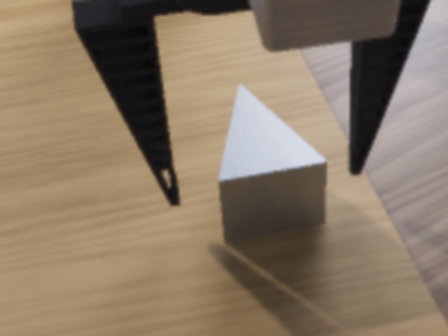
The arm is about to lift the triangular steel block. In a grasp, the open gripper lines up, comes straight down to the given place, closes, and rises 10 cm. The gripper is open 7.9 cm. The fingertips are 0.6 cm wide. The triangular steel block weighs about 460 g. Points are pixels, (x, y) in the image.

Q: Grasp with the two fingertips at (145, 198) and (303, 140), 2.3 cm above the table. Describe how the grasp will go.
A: It's held firmly, and lifts cleanly.
